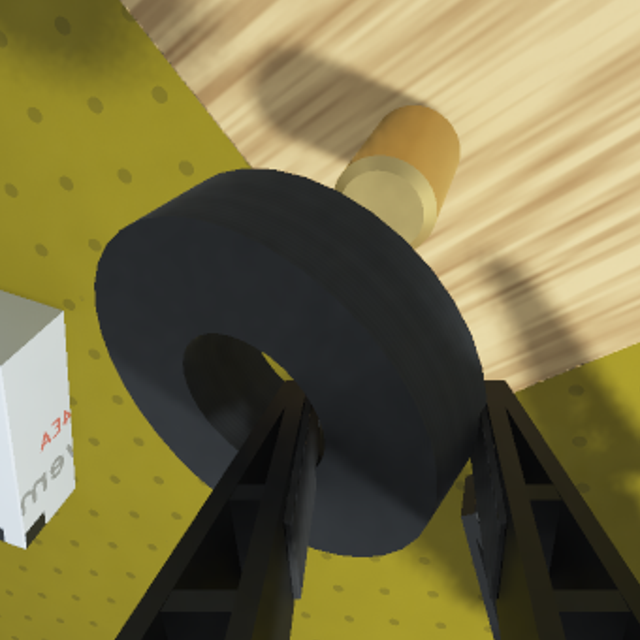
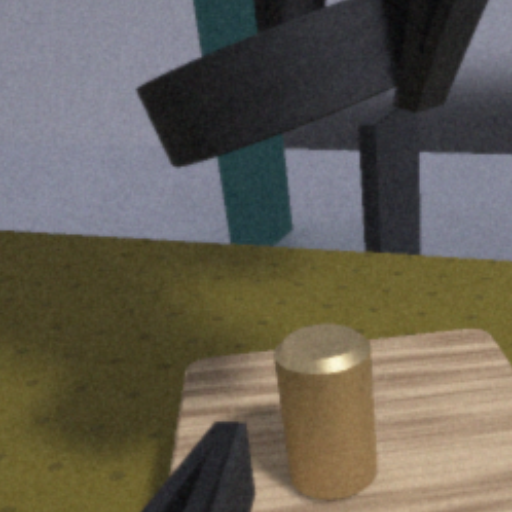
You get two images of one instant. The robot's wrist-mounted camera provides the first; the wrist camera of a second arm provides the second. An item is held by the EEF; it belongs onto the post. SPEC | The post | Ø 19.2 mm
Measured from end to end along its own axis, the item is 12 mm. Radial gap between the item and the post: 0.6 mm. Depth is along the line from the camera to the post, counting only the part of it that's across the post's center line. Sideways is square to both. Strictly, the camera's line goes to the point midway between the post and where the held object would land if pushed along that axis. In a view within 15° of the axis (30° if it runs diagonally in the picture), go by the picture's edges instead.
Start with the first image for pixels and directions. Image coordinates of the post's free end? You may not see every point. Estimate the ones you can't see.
(381, 212)

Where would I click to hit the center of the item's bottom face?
(313, 347)

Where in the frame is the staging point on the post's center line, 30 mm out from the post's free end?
(333, 298)

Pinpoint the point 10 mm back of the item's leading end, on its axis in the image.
(264, 394)

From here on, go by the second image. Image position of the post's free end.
(321, 340)

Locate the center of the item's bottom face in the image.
(307, 112)

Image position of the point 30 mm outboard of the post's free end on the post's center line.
(307, 188)

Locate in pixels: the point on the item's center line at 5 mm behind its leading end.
(295, 82)

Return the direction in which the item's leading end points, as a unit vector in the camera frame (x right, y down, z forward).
[0.34, 0.85, 0.41]

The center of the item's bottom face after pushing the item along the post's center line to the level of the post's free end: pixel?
(327, 340)

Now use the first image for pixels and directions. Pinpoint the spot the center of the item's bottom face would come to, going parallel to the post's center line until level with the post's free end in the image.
(387, 210)

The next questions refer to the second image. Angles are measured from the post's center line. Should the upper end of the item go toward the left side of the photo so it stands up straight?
No

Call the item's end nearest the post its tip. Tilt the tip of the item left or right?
Left

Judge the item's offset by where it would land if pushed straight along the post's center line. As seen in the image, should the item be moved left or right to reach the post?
Left

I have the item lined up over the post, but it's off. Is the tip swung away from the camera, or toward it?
Toward the camera.

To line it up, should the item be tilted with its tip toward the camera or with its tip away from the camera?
Tilt it 6° with its tip away from the camera.

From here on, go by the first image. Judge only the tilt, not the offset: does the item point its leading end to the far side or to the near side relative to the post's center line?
Near side

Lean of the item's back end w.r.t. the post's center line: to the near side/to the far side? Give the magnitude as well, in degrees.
Far side, 12°
